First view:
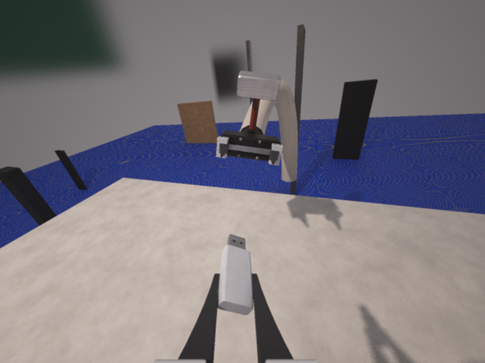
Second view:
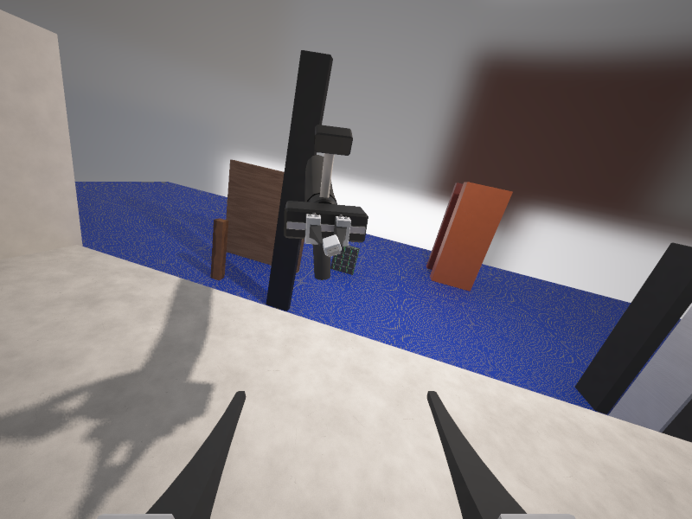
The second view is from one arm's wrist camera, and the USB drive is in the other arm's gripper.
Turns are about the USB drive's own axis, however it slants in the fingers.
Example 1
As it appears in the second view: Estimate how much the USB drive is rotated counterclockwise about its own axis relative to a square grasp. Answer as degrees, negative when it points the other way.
23
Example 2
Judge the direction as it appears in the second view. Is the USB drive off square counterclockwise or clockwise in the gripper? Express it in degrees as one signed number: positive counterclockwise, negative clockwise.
23
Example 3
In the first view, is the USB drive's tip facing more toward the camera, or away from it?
Away
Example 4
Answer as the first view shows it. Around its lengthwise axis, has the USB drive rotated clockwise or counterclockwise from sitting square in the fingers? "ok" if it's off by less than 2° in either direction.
Clockwise
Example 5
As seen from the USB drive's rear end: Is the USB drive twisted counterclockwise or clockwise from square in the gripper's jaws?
Clockwise
